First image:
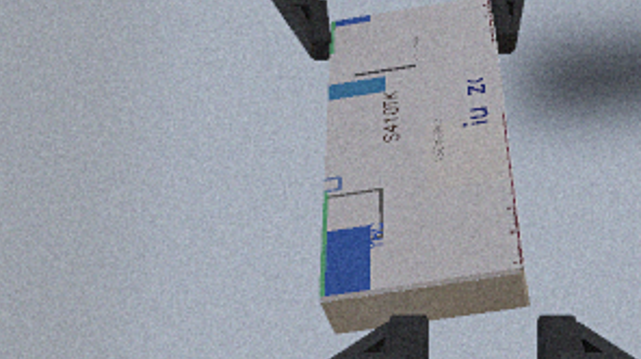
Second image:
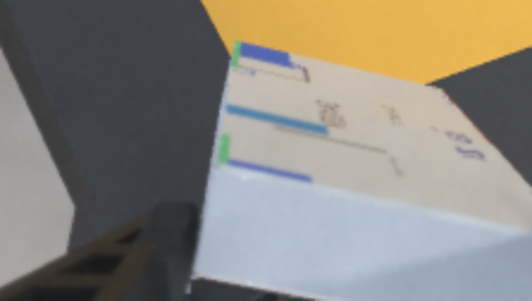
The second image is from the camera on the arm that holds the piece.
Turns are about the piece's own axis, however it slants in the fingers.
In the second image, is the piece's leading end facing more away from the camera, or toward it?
Away
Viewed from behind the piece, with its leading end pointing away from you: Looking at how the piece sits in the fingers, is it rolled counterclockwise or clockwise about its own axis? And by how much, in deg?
14.5 deg clockwise
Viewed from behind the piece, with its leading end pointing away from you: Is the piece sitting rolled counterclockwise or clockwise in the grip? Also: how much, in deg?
14.5 deg clockwise
